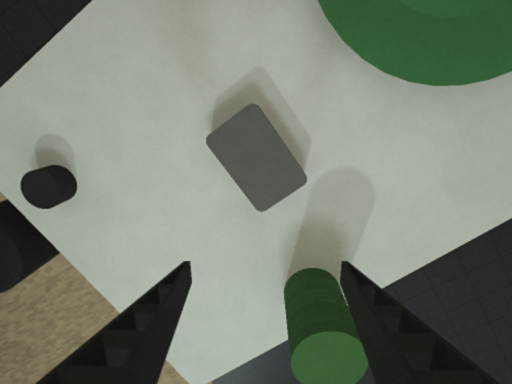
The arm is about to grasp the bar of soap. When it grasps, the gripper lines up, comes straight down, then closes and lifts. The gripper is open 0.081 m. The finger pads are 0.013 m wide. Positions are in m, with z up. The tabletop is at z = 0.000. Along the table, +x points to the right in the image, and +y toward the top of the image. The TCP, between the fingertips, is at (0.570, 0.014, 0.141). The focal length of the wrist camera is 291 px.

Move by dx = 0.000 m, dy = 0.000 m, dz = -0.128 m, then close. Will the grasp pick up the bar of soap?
No.
